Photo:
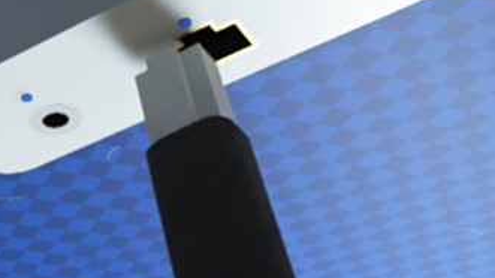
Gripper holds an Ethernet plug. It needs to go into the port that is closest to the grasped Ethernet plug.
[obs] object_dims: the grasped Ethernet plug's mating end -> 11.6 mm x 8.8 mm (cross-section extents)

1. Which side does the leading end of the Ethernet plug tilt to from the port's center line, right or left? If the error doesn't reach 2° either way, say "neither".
Left
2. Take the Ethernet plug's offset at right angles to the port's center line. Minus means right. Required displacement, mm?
-6 mm
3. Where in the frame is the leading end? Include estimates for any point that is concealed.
(175, 69)
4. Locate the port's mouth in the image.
(210, 49)
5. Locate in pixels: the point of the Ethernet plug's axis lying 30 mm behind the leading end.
(221, 233)
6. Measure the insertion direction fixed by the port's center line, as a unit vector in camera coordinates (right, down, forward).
[-0.07, -0.77, 0.64]
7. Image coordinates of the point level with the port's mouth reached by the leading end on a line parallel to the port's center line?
(172, 56)
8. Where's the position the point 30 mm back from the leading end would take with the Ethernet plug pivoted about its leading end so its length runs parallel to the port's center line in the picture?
(210, 238)
